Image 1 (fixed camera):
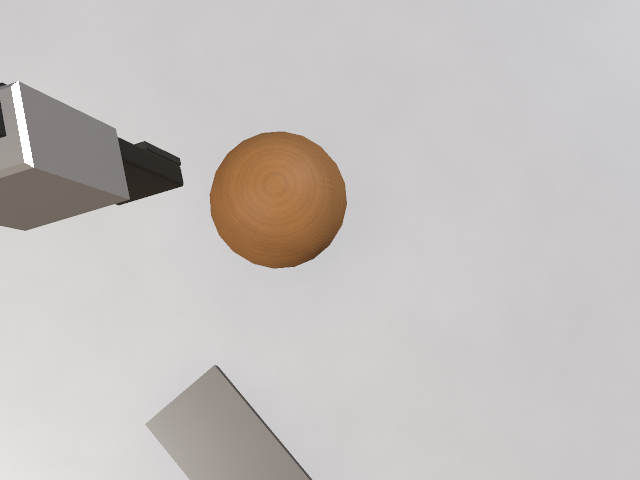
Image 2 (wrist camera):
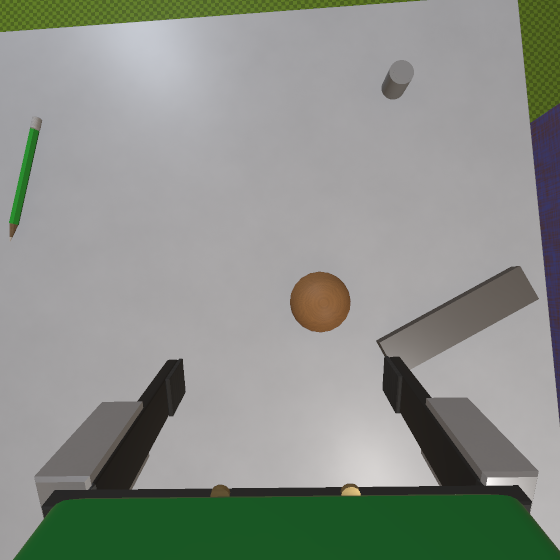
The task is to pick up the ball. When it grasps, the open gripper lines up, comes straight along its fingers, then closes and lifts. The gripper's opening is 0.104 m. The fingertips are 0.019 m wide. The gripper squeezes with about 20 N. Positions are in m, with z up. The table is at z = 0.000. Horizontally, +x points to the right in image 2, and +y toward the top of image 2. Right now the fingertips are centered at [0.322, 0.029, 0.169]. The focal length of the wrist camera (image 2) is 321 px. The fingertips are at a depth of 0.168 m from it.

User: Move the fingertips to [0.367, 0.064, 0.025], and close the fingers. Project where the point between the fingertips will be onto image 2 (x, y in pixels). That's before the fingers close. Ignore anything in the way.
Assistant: [328, 299]

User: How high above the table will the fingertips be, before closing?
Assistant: 0.025 m

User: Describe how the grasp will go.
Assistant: It's held firmly, and lifts cleanly.

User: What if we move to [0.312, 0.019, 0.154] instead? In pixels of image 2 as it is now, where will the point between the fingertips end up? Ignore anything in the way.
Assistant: [266, 385]

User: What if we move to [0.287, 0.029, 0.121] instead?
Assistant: [231, 355]

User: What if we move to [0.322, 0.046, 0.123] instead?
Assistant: [283, 330]

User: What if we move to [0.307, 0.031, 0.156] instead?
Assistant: [255, 364]

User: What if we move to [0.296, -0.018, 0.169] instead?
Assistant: [232, 465]

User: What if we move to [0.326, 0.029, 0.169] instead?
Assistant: [290, 374]

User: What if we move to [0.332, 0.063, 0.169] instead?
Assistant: [302, 309]

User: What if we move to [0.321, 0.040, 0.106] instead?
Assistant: [281, 335]
